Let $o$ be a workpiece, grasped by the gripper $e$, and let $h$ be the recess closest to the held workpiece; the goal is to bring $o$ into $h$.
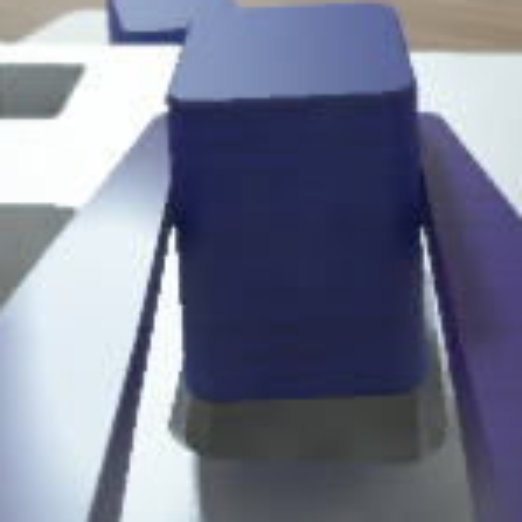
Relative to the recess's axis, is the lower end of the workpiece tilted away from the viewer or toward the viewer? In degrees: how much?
toward, 5°
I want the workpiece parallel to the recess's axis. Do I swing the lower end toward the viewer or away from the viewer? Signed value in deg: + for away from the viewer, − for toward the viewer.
5
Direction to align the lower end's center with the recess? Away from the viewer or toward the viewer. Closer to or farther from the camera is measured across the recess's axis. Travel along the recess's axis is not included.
toward
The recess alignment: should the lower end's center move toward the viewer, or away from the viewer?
toward
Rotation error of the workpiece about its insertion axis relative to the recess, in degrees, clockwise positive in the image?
-3
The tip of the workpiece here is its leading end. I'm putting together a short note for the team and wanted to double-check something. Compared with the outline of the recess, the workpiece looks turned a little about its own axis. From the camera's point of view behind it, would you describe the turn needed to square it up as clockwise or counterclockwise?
Clockwise
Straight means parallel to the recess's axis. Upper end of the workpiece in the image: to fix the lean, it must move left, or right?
right
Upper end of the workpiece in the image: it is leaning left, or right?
left
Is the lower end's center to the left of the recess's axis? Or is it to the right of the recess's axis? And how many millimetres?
left, 1.0 mm
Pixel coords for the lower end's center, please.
(305, 313)
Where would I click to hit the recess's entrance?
(312, 343)
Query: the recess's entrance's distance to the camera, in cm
18.3 cm
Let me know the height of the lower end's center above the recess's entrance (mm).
3.7 mm
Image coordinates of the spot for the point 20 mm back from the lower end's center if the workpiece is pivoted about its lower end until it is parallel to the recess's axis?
(305, 190)
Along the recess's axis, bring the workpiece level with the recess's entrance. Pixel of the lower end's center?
(305, 336)
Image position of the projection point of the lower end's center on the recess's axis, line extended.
(312, 320)
